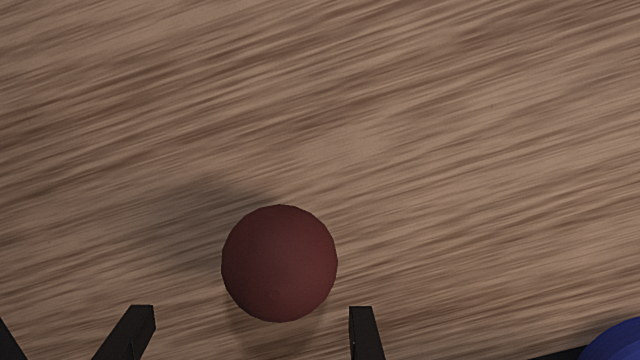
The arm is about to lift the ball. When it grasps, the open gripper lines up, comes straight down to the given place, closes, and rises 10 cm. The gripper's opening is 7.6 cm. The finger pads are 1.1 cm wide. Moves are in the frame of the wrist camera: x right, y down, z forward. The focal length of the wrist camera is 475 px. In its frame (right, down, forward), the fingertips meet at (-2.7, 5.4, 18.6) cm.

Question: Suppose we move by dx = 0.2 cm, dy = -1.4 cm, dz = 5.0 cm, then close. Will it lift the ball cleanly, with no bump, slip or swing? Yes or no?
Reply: Yes

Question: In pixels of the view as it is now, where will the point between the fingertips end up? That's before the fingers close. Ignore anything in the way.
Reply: (270, 259)

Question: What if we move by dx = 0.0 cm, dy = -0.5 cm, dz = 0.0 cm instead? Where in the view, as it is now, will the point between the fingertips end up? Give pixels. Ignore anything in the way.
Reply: (251, 303)

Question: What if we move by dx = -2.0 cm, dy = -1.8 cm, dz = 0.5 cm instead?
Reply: (204, 268)

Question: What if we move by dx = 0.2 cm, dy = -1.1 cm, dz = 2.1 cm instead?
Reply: (262, 277)

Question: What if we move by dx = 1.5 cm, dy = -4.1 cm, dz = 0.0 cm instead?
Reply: (290, 212)

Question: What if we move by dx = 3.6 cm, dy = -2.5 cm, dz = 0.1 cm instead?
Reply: (343, 252)

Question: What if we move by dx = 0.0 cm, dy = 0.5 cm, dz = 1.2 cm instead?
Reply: (255, 320)

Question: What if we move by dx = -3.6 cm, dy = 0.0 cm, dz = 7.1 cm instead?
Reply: (203, 279)

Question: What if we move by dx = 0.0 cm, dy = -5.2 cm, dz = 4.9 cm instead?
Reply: (265, 183)
